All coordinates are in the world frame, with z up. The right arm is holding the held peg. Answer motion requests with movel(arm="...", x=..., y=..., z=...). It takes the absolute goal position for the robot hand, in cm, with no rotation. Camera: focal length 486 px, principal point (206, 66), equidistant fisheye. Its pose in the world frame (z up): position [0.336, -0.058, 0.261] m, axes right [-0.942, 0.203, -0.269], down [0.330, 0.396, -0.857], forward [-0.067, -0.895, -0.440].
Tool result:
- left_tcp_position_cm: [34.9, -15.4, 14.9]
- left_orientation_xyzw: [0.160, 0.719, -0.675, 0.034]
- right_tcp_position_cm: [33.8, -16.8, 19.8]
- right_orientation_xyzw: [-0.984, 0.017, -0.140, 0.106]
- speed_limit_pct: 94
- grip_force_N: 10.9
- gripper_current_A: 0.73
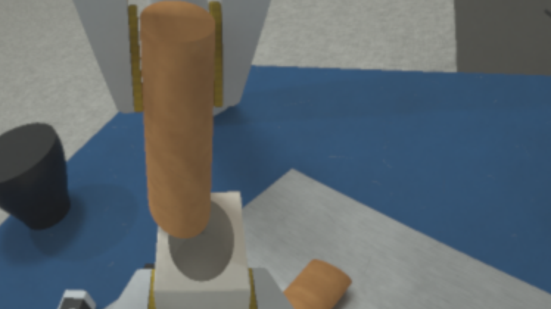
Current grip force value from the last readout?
10.9 N
